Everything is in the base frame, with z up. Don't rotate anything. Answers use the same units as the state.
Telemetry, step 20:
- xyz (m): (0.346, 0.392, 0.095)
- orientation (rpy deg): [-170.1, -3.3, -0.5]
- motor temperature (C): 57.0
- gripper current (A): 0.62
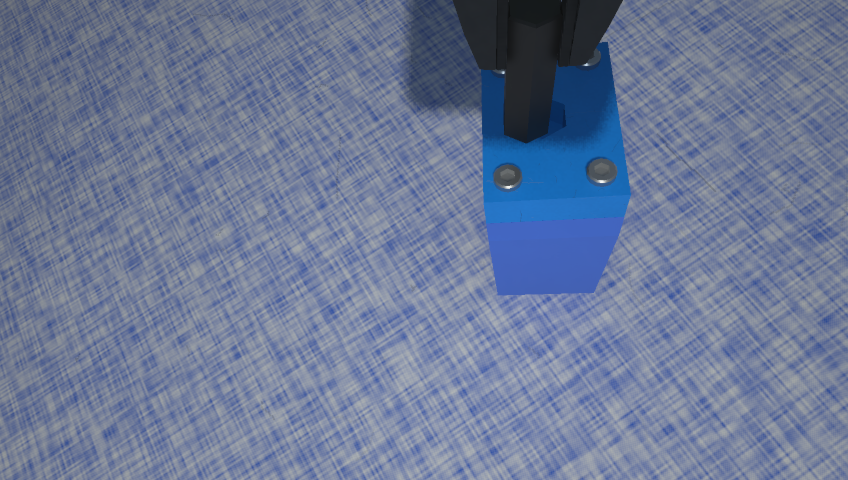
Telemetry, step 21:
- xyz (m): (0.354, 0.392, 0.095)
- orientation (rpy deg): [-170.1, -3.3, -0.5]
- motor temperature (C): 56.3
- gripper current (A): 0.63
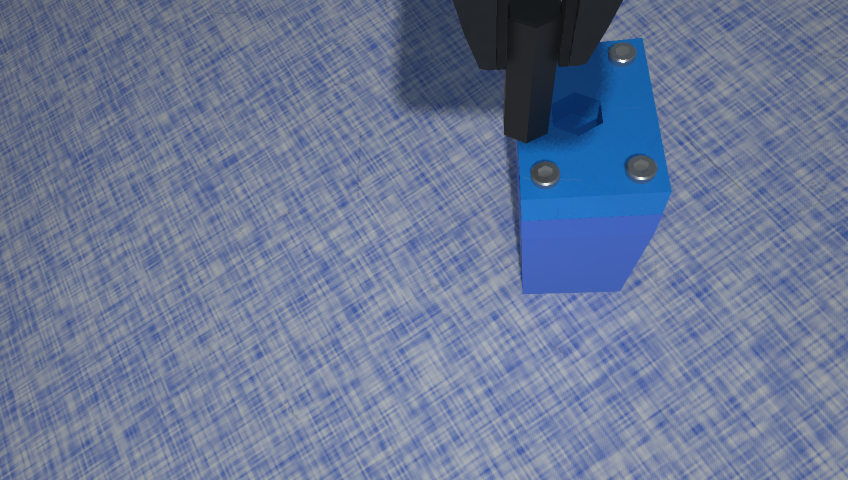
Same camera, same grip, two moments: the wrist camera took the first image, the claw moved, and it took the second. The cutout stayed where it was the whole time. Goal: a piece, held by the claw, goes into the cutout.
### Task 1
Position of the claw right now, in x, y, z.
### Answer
(0.354, 0.392, 0.095)
